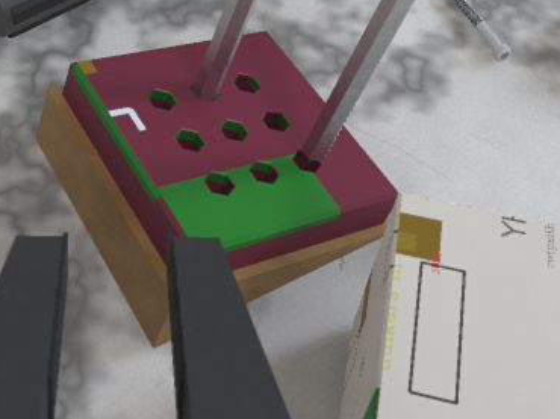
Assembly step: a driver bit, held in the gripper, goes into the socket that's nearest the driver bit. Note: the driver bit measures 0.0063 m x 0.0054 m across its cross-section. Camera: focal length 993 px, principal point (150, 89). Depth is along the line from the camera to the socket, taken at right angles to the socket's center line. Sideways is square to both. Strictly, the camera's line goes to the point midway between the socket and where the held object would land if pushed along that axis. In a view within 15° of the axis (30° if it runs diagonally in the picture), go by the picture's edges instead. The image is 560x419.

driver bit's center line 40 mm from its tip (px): (380, 31)
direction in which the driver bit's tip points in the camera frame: [-0.20, 0.63, 0.75]
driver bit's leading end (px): (313, 151)
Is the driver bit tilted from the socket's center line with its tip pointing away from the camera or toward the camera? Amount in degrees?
away, 8 deg
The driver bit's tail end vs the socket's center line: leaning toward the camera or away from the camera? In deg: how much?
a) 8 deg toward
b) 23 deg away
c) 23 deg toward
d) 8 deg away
a
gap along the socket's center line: 3.8 mm
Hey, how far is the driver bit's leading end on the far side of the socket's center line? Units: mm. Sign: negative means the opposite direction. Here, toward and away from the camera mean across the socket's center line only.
-0.4
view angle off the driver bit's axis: 42 deg
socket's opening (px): (306, 161)
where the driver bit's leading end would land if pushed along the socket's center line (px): (307, 162)
